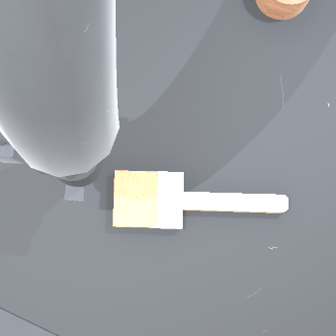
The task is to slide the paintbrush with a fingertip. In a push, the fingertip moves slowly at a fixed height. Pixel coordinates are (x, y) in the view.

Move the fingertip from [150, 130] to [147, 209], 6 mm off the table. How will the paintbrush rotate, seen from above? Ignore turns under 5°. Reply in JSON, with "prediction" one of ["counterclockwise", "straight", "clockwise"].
{"prediction": "counterclockwise"}
